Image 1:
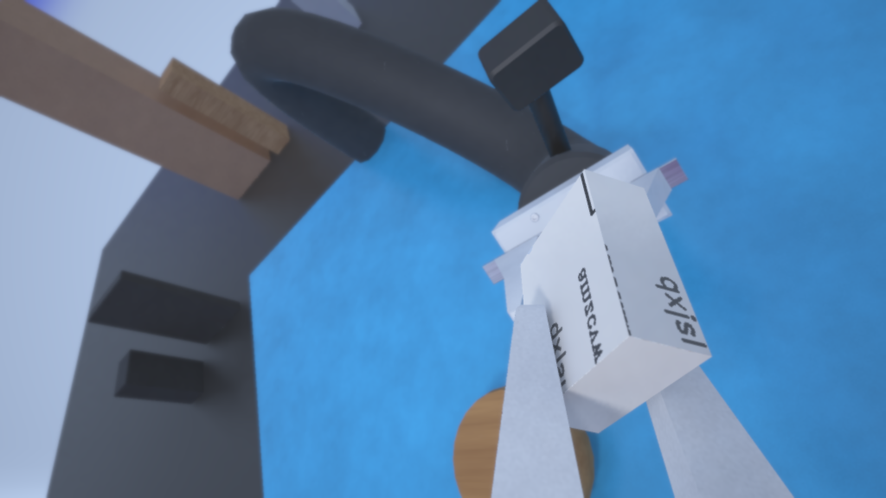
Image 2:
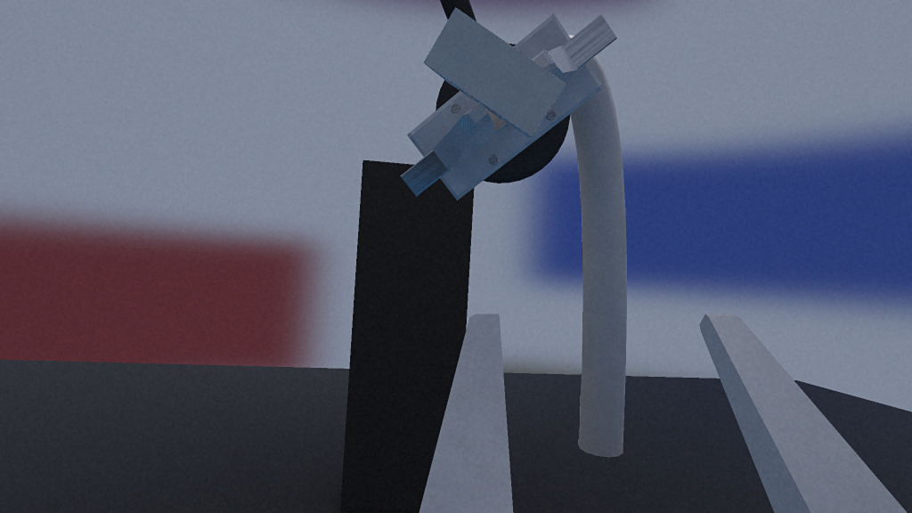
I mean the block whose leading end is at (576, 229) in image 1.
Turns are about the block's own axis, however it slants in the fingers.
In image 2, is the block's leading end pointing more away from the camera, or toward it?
Toward
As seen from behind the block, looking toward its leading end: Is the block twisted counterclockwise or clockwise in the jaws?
Clockwise
